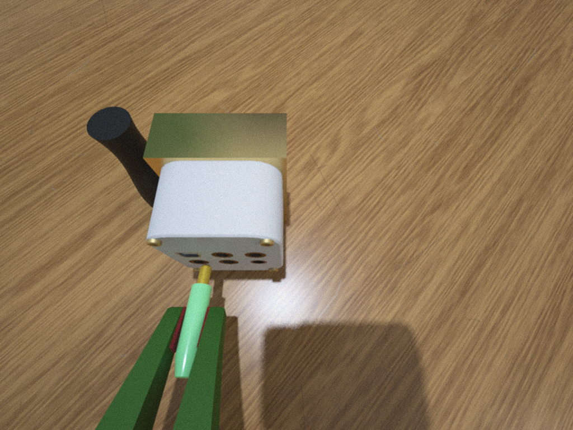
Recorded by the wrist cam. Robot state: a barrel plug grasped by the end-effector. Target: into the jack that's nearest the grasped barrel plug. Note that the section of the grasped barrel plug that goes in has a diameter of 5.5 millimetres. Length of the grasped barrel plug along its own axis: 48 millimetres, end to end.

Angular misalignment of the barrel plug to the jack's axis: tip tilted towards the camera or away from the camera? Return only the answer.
Away

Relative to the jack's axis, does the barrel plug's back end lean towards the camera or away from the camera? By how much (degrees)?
Towards, 14°

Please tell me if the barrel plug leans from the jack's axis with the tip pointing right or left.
Right
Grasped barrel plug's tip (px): [206, 266]
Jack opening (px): [199, 261]
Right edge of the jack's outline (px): [205, 262]
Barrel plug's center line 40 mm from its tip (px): [187, 355]
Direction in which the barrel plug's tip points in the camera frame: [0.01, -0.79, 0.61]
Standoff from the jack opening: 2.0 mm
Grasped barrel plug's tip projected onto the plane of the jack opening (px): [206, 262]
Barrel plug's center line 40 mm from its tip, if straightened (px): [195, 356]
